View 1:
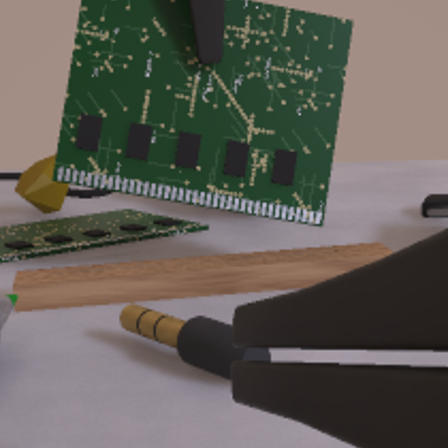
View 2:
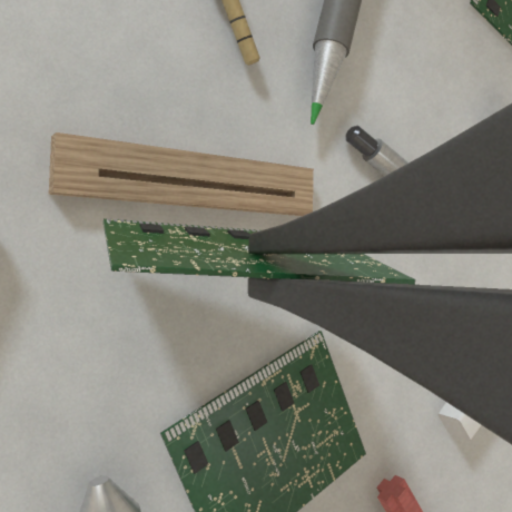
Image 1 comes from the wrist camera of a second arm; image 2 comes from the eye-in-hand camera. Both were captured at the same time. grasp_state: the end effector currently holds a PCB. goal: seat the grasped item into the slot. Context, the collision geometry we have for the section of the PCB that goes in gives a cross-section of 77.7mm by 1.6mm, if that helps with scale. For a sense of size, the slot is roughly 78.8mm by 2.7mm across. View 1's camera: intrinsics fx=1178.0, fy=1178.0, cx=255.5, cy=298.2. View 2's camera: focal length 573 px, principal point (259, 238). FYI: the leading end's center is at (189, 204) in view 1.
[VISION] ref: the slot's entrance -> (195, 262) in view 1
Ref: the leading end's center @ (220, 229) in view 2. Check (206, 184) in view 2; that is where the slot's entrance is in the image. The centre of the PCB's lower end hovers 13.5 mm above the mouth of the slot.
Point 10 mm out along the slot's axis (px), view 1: (192, 225)
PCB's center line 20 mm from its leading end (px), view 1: (200, 135)
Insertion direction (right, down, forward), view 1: [0.05, 0.97, 0.22]
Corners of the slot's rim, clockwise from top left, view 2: (100, 168), (293, 190), (293, 197), (100, 176)
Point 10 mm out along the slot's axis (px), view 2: (219, 181)
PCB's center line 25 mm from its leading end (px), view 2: (239, 244)
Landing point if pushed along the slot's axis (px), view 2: (203, 230)
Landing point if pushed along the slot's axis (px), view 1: (192, 251)

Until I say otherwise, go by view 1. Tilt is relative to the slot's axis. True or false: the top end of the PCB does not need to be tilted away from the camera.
True

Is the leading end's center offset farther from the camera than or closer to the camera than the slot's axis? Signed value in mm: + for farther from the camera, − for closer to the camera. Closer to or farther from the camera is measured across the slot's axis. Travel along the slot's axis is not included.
+16.9

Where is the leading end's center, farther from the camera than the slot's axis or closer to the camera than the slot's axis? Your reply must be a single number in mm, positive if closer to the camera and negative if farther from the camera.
-16.9

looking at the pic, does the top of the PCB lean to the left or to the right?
right
